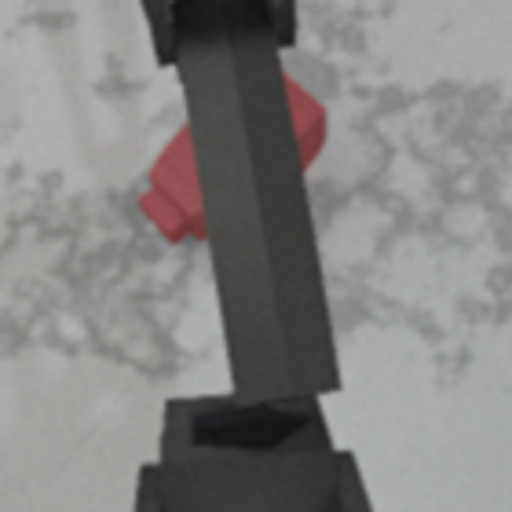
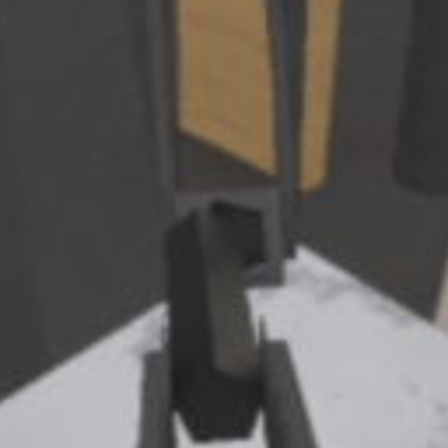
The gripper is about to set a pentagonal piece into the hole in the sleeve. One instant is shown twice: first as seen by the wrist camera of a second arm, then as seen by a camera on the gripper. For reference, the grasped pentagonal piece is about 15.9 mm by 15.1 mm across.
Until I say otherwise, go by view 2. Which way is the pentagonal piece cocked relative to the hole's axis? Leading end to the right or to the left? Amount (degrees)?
7 degrees left
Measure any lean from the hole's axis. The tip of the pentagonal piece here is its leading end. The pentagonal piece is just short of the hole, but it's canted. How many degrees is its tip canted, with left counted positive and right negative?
+7°
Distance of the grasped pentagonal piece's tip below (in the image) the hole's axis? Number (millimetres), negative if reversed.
-0.2
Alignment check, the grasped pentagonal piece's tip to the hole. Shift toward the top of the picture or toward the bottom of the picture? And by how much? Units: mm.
0.2 mm down
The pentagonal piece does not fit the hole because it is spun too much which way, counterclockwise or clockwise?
clockwise
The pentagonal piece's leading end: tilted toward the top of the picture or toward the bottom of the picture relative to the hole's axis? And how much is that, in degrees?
25 degrees up
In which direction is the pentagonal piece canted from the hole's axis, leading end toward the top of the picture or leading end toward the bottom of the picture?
Up
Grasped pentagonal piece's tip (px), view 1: [288, 399]
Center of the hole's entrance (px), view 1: [243, 422]
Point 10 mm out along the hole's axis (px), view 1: [239, 360]
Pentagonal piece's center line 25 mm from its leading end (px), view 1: [260, 236]
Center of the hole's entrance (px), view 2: [230, 240]
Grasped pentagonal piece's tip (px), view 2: [199, 239]
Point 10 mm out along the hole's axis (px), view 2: [228, 240]
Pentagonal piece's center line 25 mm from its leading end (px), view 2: [205, 290]
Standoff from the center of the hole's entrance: 3.5 mm
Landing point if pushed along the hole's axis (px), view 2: [201, 239]
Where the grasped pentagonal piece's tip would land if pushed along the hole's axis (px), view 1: [289, 421]
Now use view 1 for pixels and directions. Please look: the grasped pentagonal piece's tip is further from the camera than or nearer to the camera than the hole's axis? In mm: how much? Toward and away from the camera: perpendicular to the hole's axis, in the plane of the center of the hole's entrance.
0.3 mm nearer
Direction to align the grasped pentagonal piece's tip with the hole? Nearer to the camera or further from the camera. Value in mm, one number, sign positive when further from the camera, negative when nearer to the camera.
0.3
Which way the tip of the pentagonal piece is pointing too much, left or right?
It points too much to the right.
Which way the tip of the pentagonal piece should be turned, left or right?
It should be turned to the left.
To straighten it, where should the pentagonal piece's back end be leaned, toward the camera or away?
It should be leaned toward the camera.
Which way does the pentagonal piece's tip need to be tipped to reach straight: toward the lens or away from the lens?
Away from the lens, by 25°.
